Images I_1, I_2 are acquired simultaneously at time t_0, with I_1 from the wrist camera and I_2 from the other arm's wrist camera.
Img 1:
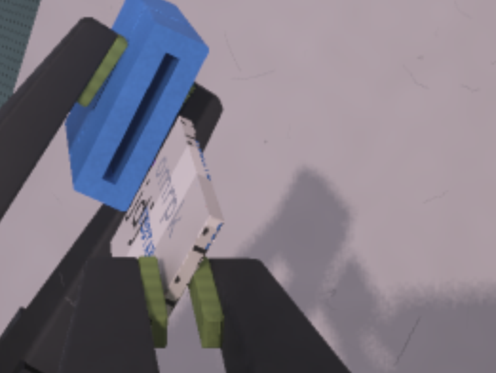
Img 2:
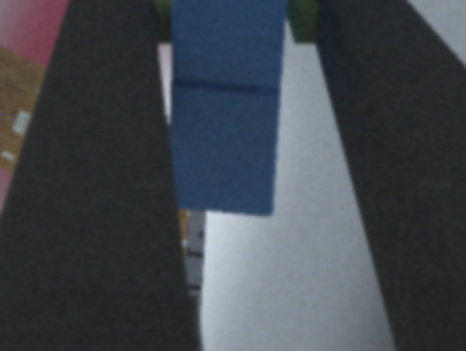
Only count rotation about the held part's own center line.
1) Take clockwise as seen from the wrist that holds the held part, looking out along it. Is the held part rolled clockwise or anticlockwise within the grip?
Clockwise
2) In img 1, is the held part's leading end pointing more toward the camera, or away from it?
Away
